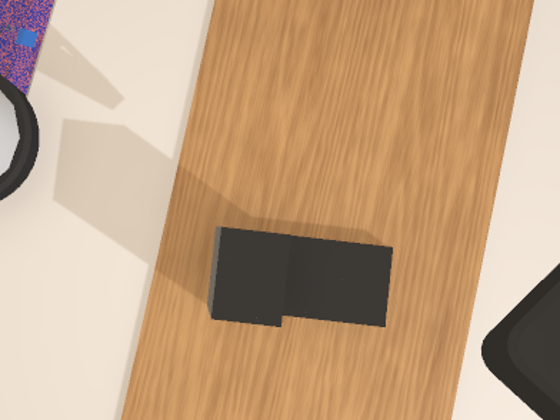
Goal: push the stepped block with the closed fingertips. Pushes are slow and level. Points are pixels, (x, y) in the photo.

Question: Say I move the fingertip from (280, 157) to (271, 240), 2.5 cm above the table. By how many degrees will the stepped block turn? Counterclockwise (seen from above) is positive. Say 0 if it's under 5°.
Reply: 0
